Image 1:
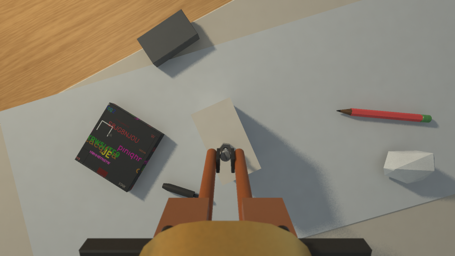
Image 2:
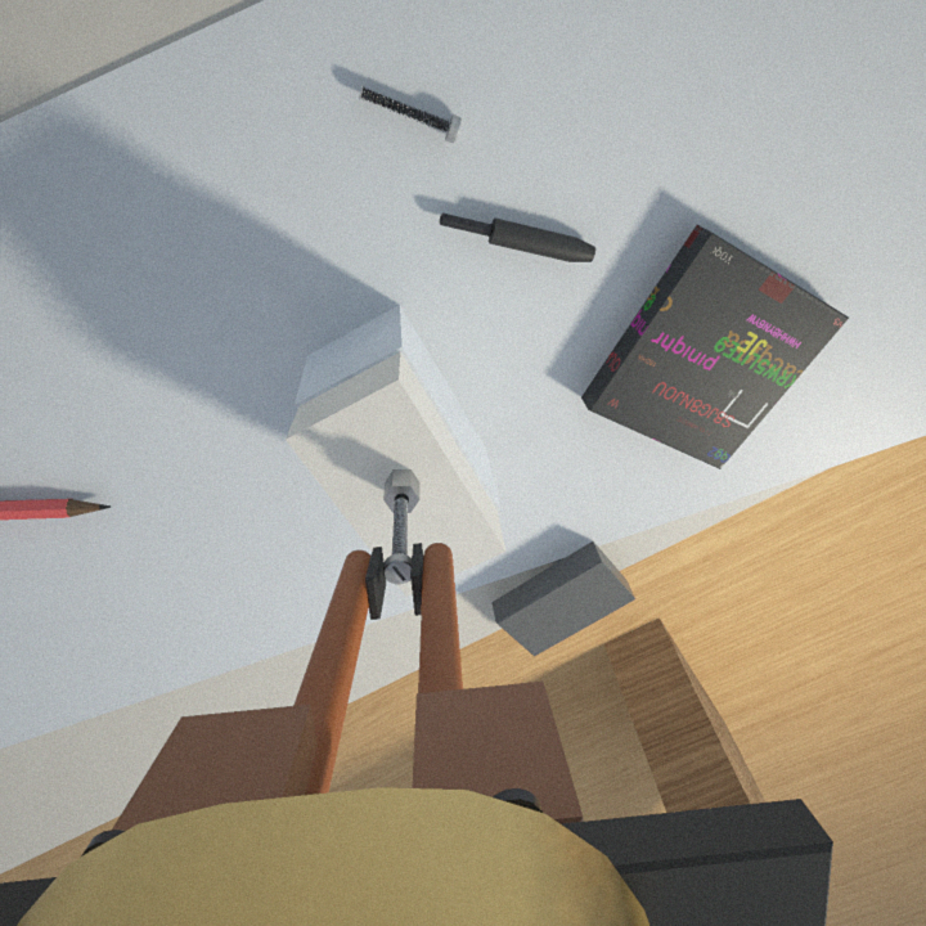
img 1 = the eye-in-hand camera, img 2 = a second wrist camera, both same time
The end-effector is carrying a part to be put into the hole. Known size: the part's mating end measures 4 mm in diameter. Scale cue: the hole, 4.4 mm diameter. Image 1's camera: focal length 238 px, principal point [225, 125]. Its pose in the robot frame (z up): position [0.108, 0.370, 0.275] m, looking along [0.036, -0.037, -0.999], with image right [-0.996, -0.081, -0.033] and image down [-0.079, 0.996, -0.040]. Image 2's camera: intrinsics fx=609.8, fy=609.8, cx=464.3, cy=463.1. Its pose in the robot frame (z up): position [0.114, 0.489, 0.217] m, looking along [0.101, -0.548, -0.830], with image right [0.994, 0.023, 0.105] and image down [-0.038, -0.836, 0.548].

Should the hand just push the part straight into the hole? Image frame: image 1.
Yes. It's lined up and straight, so slide it straight in.
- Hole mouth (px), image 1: [225, 149]
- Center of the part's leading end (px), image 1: [225, 150]
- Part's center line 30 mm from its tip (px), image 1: [225, 156]
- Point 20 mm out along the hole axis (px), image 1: [225, 153]
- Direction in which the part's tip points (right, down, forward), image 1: [0.01, -0.03, 1.00]
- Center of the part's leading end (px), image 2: [401, 503]
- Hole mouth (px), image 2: [401, 499]
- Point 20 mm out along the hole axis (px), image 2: [399, 541]
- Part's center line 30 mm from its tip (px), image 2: [399, 571]
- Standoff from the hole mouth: 0.23 cm
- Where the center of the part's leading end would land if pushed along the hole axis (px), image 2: [401, 499]
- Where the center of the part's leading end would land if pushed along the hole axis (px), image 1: [225, 150]
